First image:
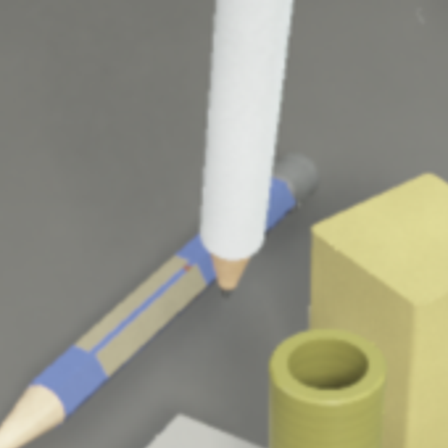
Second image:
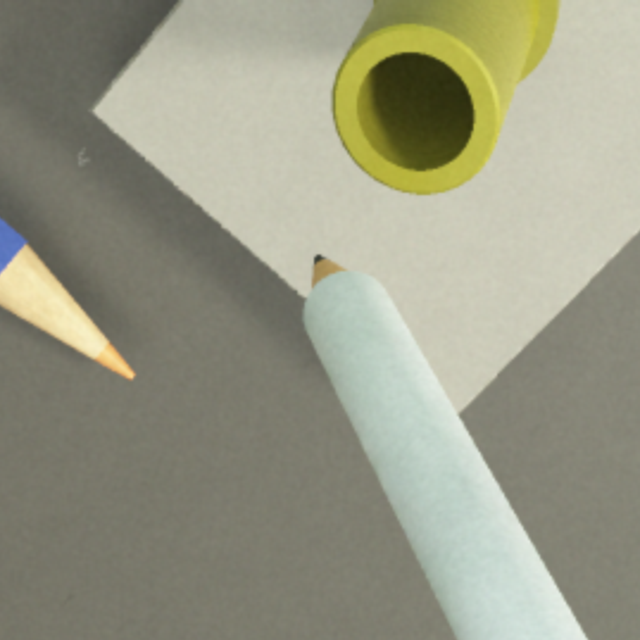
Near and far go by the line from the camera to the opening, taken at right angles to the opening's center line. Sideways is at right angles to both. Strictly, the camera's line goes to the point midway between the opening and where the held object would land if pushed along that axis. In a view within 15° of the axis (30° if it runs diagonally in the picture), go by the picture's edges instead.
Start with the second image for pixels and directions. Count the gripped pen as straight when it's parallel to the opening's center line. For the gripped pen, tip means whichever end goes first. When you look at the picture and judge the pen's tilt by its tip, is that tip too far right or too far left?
The tip is too far left.
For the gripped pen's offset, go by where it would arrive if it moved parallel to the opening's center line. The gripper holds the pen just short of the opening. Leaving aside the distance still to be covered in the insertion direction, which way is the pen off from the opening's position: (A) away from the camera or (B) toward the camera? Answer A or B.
A
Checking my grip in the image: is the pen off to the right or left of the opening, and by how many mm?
Left, 2.4 mm
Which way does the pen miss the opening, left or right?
left
